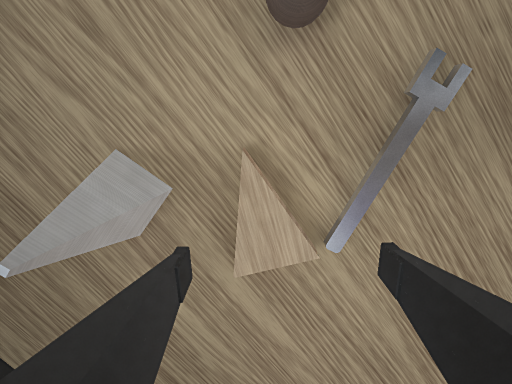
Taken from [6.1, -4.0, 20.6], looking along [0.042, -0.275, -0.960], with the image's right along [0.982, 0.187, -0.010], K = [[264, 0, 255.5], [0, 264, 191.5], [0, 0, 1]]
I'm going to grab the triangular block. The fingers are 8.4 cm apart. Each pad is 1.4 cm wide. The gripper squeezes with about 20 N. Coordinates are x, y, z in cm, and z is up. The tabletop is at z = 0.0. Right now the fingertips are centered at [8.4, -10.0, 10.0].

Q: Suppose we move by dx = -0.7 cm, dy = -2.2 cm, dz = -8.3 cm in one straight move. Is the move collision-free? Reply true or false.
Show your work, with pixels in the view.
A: Path of the gripper's tip: [284, 260] to [259, 227]
Height above the table: 10.0 cm to 1.7 cm
Nothing is in the way.
Answer: true

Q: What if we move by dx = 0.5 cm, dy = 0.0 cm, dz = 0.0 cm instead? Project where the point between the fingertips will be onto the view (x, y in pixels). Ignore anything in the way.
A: [296, 262]

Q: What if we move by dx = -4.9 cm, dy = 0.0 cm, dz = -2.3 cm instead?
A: [188, 221]

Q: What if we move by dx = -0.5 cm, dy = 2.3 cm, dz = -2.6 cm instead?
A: [280, 193]

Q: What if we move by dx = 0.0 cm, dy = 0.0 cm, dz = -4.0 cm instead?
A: [278, 224]
